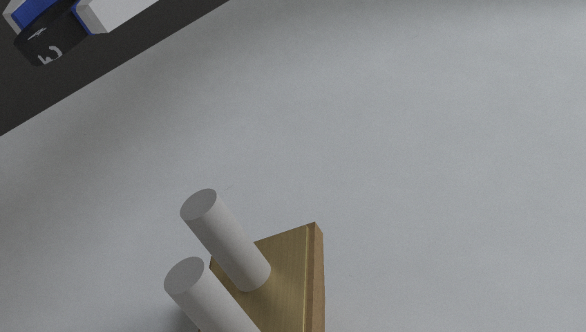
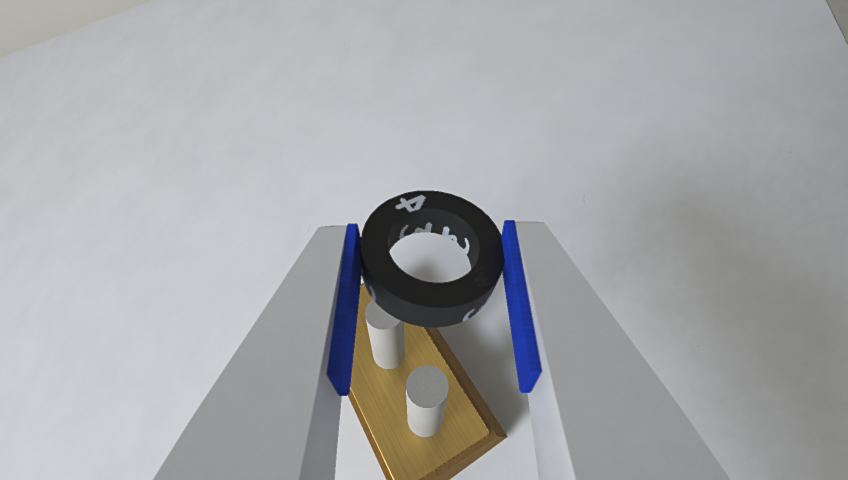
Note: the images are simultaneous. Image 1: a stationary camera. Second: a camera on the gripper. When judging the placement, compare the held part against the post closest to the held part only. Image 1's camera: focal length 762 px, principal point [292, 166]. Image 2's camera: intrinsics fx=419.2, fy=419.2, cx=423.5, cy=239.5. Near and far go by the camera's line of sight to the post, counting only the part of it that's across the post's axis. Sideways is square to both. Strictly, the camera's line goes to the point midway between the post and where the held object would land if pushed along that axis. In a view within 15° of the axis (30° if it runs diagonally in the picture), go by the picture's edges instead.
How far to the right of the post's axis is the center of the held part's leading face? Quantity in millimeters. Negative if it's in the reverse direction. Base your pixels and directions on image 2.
-1.6
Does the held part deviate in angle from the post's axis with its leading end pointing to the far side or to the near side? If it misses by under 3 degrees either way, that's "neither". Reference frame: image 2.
neither
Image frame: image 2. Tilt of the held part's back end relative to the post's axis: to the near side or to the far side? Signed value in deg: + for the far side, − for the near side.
0
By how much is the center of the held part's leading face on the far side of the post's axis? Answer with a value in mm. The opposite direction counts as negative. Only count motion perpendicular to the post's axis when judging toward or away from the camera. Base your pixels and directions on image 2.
0.1
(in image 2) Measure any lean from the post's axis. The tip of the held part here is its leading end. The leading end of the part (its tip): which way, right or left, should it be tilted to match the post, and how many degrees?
Right, 6°
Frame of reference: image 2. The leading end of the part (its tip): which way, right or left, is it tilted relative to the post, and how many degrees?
Left, 6°
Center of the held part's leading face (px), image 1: [71, 36]
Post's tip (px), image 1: [198, 204]
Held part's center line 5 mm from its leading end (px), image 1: [61, 25]
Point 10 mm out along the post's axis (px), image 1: [185, 187]
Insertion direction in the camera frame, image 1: [0.45, 0.70, 0.56]
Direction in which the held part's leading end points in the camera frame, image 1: [0.52, 0.71, 0.49]
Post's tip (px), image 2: [427, 386]
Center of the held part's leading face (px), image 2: [428, 266]
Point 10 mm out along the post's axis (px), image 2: [427, 377]
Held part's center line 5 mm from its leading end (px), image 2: [431, 254]
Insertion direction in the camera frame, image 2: [-0.02, 0.61, 0.79]
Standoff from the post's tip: 89.0 mm
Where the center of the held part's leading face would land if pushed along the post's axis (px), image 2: [423, 385]
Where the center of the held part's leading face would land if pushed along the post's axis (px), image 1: [200, 204]
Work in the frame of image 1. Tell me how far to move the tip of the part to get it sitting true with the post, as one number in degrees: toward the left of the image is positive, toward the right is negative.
2°
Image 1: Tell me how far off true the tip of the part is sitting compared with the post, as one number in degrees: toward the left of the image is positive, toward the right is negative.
-2°
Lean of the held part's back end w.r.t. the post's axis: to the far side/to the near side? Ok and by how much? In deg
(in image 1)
Far side, 5 degrees
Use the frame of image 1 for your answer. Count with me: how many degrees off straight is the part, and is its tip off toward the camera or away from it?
5 degrees, toward the camera.
